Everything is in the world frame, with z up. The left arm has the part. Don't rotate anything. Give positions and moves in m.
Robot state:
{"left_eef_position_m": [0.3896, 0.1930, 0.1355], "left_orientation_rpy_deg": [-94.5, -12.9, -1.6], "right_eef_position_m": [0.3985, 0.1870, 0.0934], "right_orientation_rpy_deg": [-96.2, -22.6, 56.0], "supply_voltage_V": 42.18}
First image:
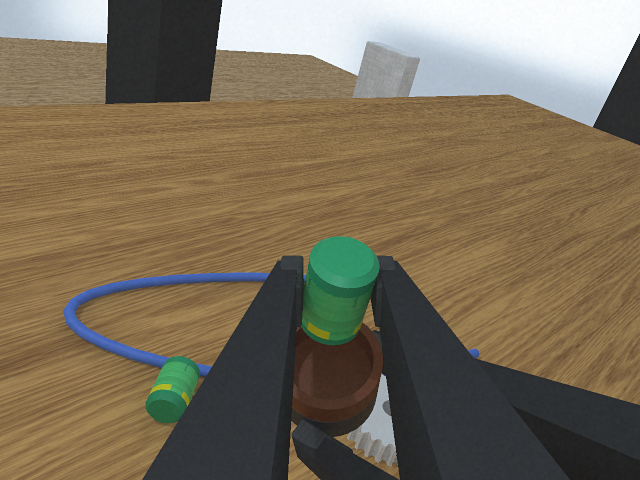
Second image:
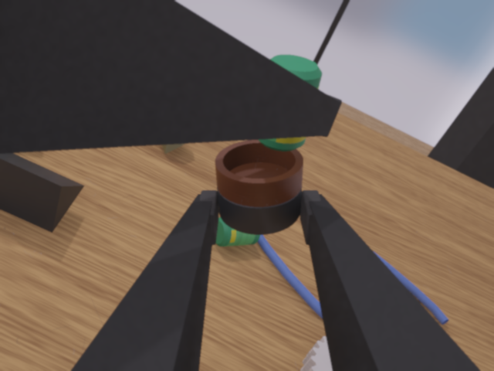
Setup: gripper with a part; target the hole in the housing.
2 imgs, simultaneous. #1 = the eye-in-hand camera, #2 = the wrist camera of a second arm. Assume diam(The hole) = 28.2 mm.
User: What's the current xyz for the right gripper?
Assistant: [0.3985, 0.1870, 0.0934]
